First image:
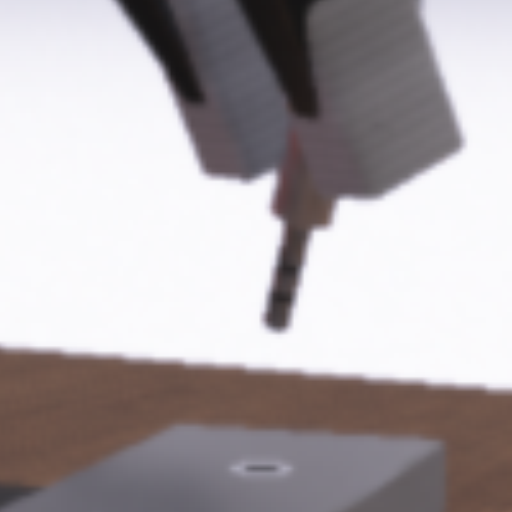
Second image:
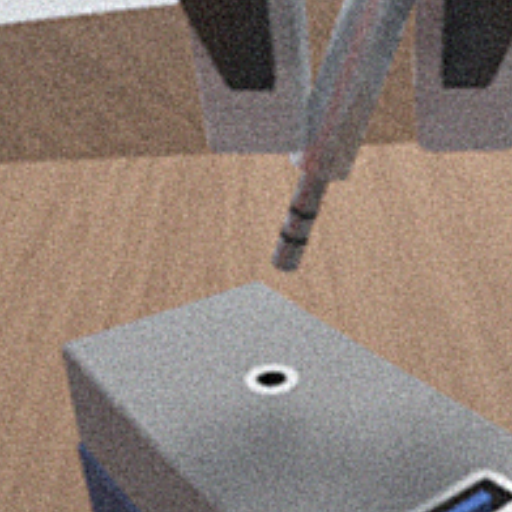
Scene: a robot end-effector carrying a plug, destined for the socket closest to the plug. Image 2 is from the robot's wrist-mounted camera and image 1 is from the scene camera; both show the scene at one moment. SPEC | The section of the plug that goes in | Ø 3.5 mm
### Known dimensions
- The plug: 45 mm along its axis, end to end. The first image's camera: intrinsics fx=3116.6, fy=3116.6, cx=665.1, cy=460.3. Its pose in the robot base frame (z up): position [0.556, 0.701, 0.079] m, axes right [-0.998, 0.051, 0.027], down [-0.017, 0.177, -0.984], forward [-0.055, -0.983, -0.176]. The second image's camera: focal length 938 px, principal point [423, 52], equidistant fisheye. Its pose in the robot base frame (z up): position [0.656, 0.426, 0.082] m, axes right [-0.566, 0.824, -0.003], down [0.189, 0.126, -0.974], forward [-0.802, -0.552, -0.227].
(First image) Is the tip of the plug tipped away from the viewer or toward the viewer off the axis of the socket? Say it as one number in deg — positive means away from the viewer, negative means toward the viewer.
+17
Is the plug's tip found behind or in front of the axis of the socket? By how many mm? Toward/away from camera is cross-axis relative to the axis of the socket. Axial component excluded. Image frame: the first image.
in front, 2.1 mm
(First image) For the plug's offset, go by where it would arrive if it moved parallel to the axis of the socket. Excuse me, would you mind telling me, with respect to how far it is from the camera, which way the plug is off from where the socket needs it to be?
Too near the camera
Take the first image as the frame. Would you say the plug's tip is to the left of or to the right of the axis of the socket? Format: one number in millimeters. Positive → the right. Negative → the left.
+1.4
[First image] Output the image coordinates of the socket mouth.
[261, 468]
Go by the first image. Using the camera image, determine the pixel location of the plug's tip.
[274, 329]
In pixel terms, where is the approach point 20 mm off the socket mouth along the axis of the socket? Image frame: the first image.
[261, 293]
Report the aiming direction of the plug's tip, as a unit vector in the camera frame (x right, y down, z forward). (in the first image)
[-0.26, 0.87, 0.42]
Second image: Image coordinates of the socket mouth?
[271, 379]
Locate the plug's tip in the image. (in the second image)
[283, 267]
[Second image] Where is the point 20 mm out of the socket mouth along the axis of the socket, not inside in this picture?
[260, 240]
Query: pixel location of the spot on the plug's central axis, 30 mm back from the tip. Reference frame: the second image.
[364, 41]
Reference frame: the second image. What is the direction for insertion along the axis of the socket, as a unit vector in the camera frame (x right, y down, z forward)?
[0.00, 0.97, 0.23]
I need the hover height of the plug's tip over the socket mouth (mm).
16.3 mm
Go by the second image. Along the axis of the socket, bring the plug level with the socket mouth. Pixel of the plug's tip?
[291, 379]
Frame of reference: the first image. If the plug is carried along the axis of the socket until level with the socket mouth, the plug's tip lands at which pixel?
[273, 472]
